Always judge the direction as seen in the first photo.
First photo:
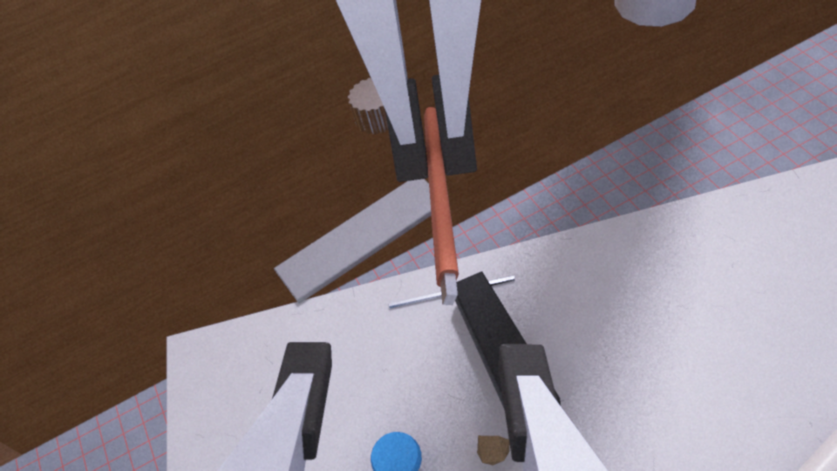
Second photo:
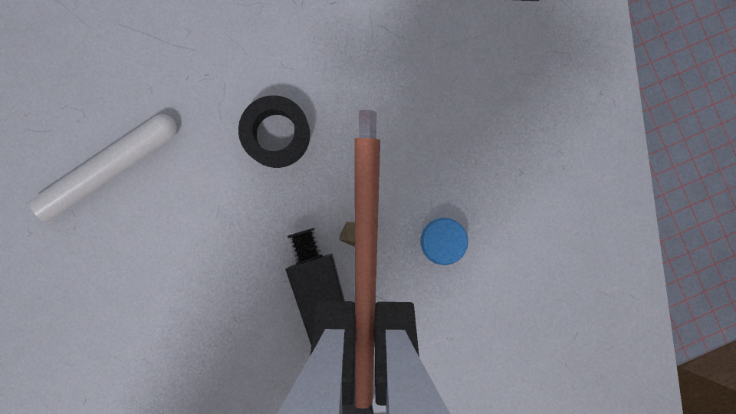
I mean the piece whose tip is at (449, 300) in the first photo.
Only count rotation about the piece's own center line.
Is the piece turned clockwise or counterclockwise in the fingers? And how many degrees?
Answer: 20° clockwise
